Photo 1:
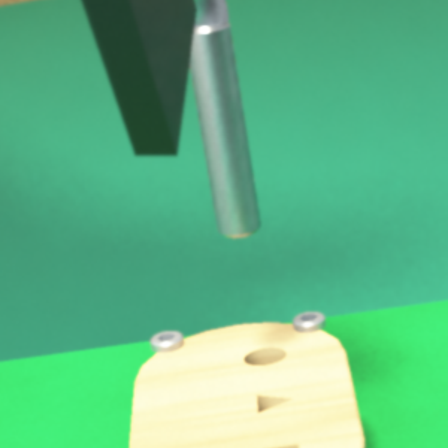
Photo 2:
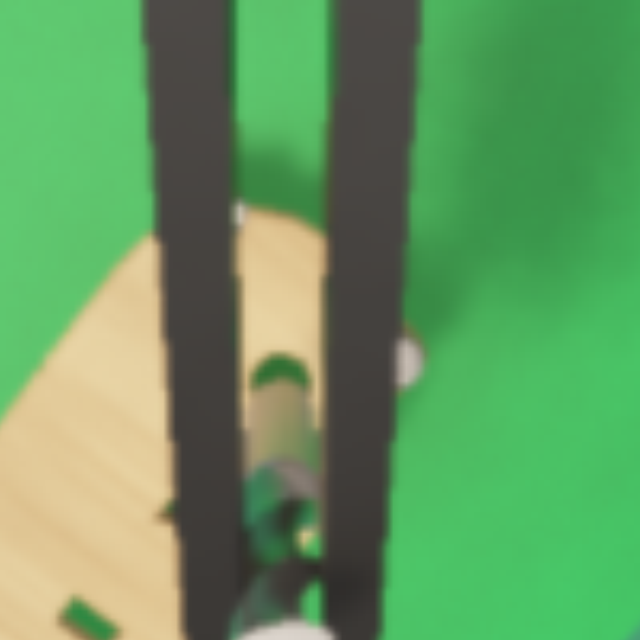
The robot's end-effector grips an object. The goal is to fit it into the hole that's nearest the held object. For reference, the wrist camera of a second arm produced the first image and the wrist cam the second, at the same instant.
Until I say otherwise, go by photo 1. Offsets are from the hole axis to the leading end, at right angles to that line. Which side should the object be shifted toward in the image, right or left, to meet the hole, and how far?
Right, 1.0 mm
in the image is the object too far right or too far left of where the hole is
too far left
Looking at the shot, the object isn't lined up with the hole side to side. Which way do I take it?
Right
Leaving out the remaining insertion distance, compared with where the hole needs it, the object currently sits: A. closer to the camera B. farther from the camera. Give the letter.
B
